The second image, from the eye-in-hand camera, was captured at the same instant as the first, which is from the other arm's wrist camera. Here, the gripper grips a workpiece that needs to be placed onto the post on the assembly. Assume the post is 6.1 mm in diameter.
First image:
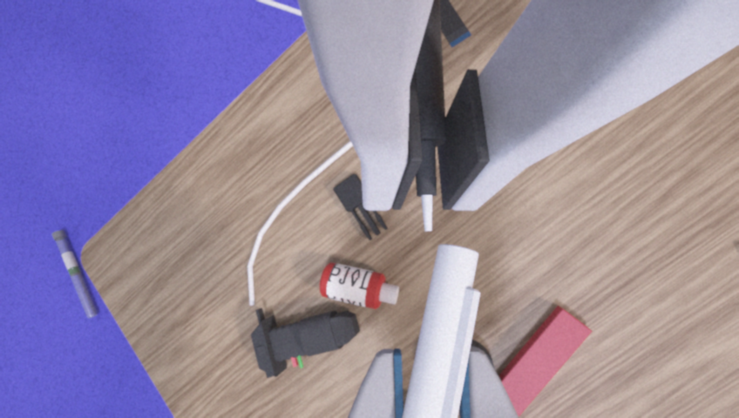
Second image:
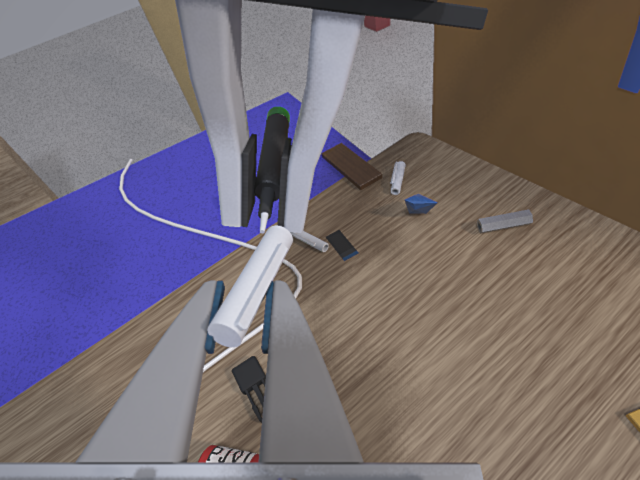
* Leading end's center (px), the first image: (458, 249)
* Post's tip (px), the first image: (428, 230)
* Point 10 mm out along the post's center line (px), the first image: (429, 267)
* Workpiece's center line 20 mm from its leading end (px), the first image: (443, 325)
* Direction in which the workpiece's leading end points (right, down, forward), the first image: [0.24, -0.95, 0.20]
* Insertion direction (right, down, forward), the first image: [-0.03, -0.99, 0.10]
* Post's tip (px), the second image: (262, 231)
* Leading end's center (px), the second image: (279, 236)
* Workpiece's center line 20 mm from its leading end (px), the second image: (259, 272)
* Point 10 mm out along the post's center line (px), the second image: (259, 250)
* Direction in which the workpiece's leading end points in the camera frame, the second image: [0.26, -0.61, 0.74]
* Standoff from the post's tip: 5.1 mm
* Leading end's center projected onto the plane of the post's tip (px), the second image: (280, 227)
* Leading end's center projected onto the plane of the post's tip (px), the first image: (457, 229)
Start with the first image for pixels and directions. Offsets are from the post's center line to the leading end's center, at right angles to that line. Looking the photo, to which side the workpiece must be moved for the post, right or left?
Left
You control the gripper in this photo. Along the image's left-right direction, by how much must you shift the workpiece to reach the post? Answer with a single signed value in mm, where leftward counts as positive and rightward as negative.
+7.7 mm
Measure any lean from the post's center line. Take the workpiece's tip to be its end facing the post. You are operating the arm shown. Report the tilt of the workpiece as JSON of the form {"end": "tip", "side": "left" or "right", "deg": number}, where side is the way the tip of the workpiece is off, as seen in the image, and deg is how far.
{"end": "tip", "side": "right", "deg": 14}
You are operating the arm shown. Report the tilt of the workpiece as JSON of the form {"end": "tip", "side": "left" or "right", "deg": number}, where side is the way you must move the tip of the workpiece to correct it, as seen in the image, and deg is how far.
{"end": "tip", "side": "left", "deg": 14}
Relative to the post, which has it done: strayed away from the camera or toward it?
toward
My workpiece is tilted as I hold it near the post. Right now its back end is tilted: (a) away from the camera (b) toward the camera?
b
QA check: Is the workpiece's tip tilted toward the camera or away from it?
The tip is tilted 9° away from the camera.
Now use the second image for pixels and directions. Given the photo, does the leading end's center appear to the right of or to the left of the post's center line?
Right
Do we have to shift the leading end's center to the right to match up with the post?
No
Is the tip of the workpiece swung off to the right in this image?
Yes.
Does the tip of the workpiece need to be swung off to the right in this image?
No.
